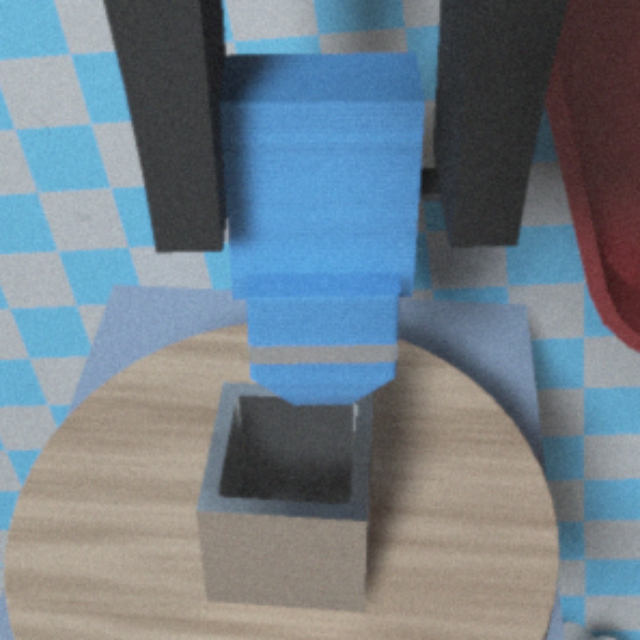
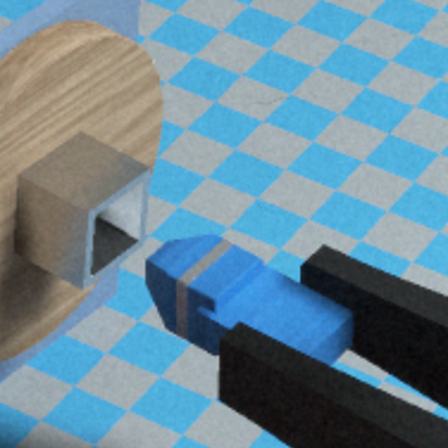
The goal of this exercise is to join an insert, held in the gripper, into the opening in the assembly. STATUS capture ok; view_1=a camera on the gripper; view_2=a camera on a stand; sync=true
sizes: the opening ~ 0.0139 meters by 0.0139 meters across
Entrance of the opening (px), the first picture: (290,446)
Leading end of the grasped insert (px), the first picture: (322,380)
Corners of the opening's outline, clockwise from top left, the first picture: (236,394), (357,401), (349,505), (216,496)
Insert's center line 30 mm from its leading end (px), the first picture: (321,138)
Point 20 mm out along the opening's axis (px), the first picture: (285,312)
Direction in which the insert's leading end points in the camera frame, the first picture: [0.00, 0.83, 0.55]
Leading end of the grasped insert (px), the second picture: (156,262)
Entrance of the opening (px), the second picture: (117,229)
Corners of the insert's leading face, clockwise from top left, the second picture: (145,259), (168,240), (167,266), (145,285)
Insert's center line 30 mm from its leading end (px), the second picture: (295,338)
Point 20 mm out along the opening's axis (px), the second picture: (207,277)
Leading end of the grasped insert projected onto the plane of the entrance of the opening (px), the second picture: (104,234)
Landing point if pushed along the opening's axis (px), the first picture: (323,455)

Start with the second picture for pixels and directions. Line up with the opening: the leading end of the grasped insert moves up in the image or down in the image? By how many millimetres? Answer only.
Up, 1.9 mm

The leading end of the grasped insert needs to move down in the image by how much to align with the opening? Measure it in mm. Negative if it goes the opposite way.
-1.9

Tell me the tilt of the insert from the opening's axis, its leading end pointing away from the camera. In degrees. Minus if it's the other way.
+0.5

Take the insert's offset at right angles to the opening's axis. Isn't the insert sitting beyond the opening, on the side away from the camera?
No

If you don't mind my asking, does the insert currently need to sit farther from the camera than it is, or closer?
farther

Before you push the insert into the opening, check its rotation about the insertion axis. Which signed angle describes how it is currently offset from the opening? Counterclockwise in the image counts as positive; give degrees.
+5.6°

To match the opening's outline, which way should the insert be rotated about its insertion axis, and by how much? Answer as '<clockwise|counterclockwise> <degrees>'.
clockwise 5.6
